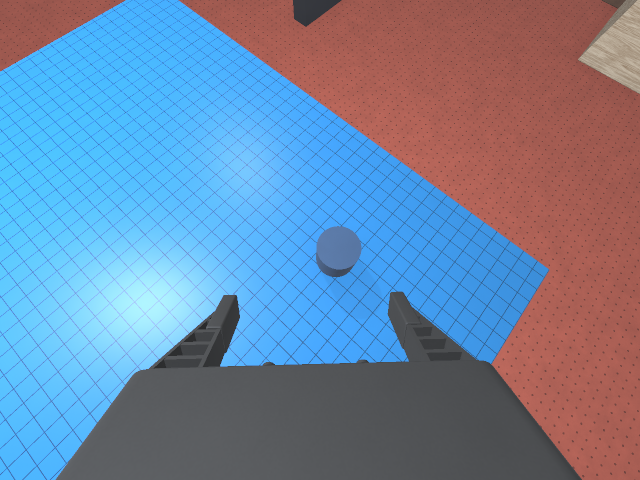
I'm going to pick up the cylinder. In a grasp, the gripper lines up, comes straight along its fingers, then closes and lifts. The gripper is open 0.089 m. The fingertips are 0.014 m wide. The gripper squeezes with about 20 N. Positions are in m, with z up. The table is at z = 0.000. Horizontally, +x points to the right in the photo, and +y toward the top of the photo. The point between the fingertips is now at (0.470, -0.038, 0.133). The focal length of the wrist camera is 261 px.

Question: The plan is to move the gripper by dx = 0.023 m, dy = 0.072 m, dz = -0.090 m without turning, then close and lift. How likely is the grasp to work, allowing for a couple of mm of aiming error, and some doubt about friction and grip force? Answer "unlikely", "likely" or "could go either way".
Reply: likely

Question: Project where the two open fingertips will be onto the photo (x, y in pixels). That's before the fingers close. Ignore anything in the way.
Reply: (292, 238) and (380, 237)

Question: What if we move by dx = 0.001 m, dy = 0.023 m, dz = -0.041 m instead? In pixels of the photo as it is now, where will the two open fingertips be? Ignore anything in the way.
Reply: (257, 279) and (372, 277)

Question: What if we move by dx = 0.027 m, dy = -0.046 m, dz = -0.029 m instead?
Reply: (286, 383) and (422, 379)

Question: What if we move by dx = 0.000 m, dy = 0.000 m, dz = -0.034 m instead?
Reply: (251, 309) and (375, 307)

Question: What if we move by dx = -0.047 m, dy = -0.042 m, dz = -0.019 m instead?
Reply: (162, 380) and (309, 376)

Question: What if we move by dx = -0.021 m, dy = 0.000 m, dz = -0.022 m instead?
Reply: (216, 308) and (348, 305)

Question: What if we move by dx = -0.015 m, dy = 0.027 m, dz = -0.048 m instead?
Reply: (239, 274) and (350, 273)

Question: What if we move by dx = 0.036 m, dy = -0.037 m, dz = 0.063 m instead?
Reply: (287, 415) and (559, 406)

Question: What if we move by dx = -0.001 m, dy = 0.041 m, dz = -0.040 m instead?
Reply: (257, 256) and (369, 254)
